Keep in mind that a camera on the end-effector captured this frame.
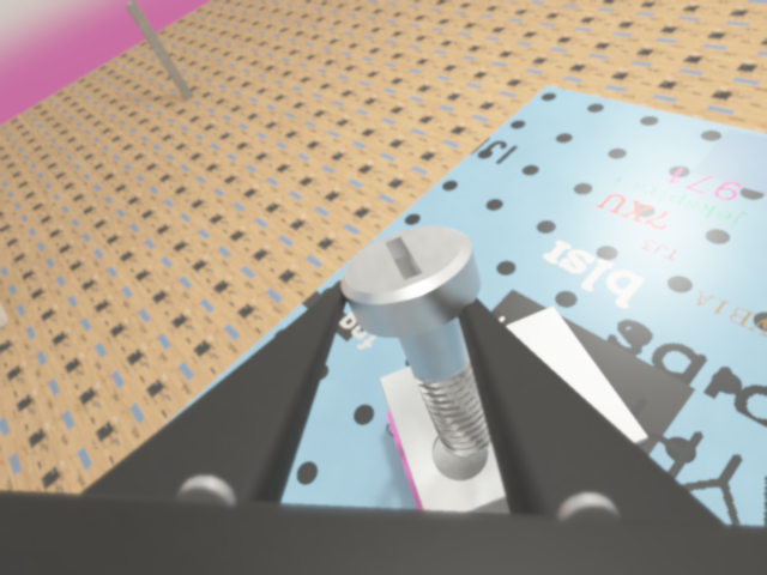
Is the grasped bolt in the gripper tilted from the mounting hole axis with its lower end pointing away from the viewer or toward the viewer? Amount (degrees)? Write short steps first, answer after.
If it were straight, the grasped bolt would be seen about 21° from end-on
It's seen about 41° from end-on
Its tail end leans 41 - 21 = 20° away from the viewer, so its lower end points toward the viewer
=> Toward, 20 degrees
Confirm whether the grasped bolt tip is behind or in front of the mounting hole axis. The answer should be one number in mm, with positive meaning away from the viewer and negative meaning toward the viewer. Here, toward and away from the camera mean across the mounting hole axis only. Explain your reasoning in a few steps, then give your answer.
Lower end at (467, 434), mounting hole at (459, 451)
Gap along the axis ≈ 16.4 mm
Pushed straight in, it lands at (473, 450)
Its miss has a component of 3.4 px toward the viewer
Scale that way ≈ 2.64 px/mm
Offset = 3.4 / 2.64 = 1.3 mm
=> -1.3
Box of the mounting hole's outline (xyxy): [431, 424, 488, 480]
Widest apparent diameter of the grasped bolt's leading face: 51 px
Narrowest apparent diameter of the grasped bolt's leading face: 41 px
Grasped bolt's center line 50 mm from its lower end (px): (428, 327)
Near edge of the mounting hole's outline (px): (469, 479)
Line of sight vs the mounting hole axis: 20 degrees
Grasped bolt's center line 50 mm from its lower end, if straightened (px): (445, 367)
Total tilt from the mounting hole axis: 20 degrees
